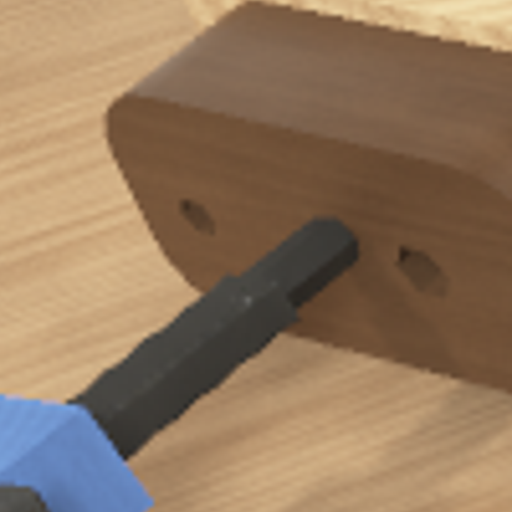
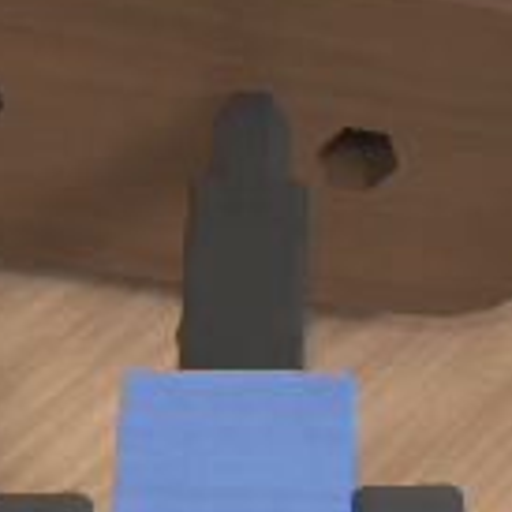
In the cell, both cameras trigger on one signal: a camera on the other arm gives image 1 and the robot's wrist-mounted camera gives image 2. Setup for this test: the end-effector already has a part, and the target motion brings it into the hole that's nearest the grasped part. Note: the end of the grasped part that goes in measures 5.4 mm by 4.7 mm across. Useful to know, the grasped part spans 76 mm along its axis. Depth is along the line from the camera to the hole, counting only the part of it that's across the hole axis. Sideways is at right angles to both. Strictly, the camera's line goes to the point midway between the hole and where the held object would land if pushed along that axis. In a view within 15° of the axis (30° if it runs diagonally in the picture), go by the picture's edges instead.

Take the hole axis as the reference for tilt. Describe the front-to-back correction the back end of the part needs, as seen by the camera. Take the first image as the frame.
Leaning toward the camera
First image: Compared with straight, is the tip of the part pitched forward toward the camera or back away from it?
The tip is pitched forward toward the camera.
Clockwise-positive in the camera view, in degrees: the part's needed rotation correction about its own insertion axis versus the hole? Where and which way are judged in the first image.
14°
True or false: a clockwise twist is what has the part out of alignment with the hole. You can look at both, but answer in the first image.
False
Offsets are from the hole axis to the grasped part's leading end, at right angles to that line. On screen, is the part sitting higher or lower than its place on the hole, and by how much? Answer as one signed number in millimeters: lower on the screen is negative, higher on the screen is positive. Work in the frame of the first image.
+7 mm
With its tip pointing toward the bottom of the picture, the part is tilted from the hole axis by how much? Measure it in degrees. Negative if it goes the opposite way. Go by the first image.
3
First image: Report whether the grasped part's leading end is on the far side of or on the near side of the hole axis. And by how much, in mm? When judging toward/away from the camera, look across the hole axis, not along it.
Far side, 5 mm
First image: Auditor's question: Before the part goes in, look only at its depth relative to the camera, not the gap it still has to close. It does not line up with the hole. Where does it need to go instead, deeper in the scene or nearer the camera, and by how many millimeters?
Nearer the camera, 5 mm
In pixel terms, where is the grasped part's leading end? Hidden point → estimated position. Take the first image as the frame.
(340, 235)
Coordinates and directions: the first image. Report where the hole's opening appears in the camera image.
(423, 273)
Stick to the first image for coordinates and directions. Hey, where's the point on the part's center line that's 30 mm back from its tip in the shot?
(85, 439)
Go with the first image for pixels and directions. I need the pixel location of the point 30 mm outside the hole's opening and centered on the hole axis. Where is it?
(197, 487)
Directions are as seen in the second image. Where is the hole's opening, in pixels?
(356, 160)
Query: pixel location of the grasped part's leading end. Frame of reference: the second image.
(250, 116)
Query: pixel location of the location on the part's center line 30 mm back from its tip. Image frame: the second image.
(237, 419)
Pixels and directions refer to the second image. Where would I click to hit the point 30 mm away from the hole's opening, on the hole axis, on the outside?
(399, 466)
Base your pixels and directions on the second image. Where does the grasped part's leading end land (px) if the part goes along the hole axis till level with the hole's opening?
(250, 113)
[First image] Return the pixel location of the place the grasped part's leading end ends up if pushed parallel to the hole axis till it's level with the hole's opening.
(342, 233)
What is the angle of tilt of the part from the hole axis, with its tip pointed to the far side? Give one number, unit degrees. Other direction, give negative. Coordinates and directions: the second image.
1
